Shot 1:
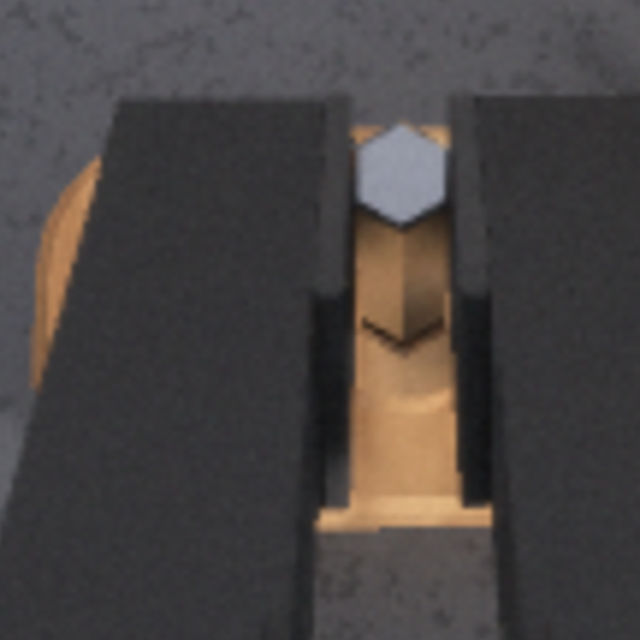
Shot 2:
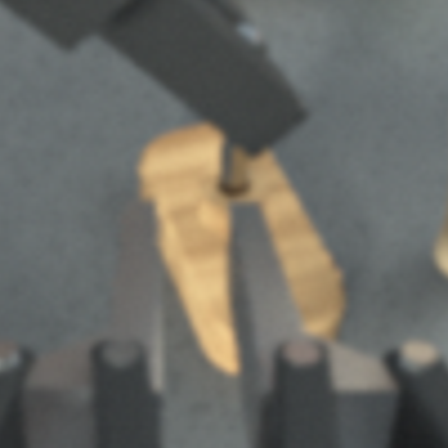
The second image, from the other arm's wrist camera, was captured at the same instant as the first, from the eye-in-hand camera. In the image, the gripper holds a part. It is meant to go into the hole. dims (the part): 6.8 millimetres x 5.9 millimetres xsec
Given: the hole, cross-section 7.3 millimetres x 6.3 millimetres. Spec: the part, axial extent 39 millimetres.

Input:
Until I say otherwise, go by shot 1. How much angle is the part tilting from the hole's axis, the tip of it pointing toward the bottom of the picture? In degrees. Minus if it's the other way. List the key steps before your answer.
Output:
Tip at (402, 296)
30 mm back along its center line: (401, 207)
If it were straight, that would be at (401, 207)
The difference has a component of 0.2 px toward the bottom of the picture
At about 15.98 px/mm, that's 0.2 / 15.98 = 0.0 mm
Its rear end leans asin(0.0 / 30) = 0° that way
So: 0

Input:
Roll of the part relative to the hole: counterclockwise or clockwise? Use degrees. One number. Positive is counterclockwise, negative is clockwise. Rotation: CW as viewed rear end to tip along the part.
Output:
0
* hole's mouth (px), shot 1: (402, 299)
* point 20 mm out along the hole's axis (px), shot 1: (401, 245)
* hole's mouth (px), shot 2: (233, 184)
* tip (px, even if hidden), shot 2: (233, 178)
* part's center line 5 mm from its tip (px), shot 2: (234, 161)
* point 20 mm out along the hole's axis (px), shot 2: (238, 115)
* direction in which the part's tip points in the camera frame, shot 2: [0.02, 0.63, 0.78]
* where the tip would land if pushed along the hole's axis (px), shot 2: (233, 184)
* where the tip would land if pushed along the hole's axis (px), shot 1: (402, 300)

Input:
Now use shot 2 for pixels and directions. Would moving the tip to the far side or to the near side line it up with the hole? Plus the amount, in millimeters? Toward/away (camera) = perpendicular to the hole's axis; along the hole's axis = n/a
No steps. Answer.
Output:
0.0 mm
